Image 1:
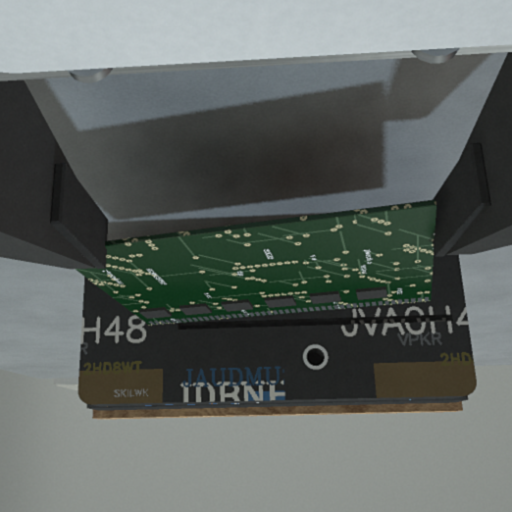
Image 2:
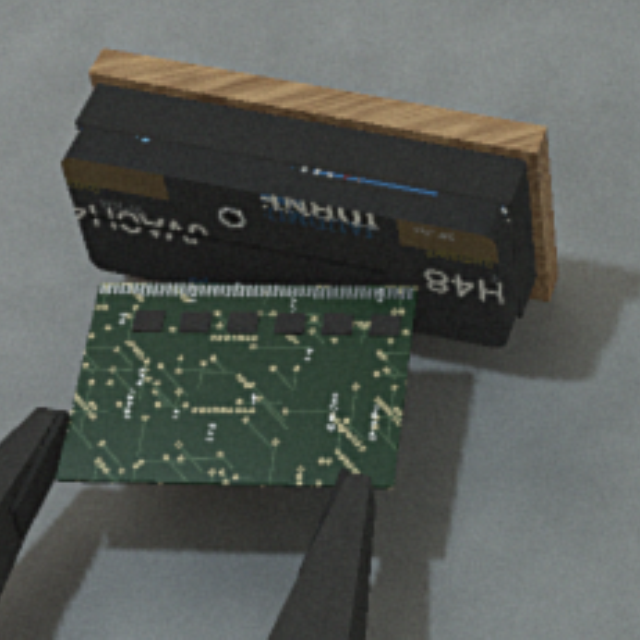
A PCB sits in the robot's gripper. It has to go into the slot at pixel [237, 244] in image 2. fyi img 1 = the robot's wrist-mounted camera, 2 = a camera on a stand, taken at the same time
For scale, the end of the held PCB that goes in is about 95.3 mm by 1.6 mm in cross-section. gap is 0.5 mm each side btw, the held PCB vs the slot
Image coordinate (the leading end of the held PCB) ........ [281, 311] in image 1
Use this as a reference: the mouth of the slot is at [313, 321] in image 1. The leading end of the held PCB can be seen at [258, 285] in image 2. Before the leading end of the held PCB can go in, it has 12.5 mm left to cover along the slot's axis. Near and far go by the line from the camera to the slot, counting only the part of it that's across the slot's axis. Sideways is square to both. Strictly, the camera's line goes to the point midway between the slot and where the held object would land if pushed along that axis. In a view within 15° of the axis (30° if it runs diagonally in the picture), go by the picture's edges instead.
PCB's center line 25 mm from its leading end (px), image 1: [264, 285]
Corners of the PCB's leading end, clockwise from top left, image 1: [155, 320], [421, 297], [422, 301], [155, 324]
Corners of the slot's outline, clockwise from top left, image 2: [94, 214], [383, 269], [384, 274], [96, 219]
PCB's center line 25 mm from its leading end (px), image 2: [245, 360]
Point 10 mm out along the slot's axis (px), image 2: [225, 269]
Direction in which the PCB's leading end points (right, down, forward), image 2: [0.04, -0.78, 0.62]
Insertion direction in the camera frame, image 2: [0.25, -0.68, 0.69]
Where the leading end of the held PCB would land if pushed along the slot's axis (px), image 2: [273, 253]
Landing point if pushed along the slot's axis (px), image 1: [281, 318]
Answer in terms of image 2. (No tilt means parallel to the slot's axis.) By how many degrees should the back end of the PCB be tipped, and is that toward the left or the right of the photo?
14°, toward the left.
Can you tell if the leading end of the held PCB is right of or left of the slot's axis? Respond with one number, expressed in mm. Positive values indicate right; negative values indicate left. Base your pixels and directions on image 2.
11
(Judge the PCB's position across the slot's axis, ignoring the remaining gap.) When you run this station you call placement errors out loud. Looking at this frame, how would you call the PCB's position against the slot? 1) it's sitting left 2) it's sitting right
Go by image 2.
2
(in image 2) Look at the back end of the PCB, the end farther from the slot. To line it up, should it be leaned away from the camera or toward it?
Toward it
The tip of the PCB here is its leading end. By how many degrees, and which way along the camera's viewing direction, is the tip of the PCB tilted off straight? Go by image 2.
2° toward the camera
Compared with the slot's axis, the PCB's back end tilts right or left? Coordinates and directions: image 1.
Left
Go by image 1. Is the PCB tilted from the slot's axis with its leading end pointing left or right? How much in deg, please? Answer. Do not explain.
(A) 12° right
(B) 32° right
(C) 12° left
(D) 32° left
A
